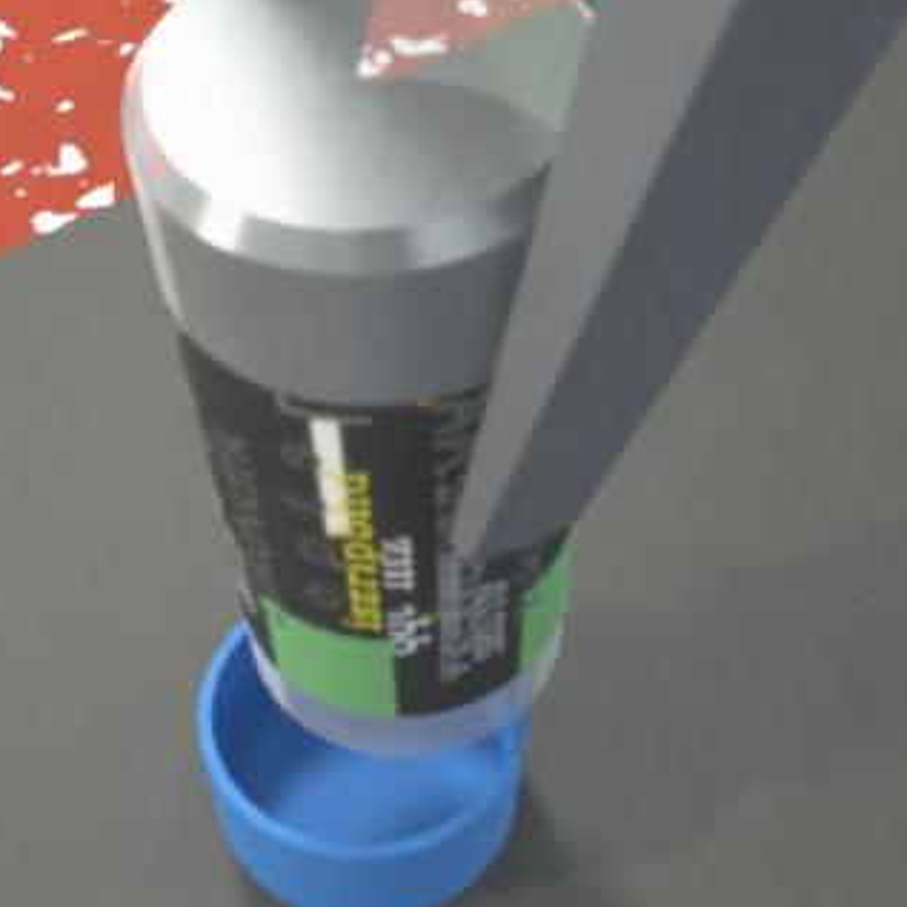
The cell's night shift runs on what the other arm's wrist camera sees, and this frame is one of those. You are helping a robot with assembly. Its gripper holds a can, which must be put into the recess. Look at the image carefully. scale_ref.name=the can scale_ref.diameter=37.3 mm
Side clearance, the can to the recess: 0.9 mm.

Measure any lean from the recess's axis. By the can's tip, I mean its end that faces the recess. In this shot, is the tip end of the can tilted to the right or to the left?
It's tilted to the right.
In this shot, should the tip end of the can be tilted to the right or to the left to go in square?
It should be tilted to the left.
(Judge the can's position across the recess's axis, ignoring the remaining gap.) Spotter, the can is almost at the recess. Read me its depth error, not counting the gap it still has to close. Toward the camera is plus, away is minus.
-3.7 mm
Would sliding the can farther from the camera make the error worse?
Yes
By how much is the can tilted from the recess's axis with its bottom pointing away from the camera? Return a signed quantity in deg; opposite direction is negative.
+1
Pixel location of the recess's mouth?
(363, 707)
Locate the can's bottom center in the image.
(406, 629)
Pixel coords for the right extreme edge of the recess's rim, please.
(515, 705)
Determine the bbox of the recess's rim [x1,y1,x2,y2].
[212, 583, 515, 844]
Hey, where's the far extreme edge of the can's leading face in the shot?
(403, 518)
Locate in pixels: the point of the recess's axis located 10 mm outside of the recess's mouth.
(361, 664)
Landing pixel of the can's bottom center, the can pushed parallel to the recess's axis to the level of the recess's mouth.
(406, 682)
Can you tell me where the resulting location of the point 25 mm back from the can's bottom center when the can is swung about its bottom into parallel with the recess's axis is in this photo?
(408, 493)
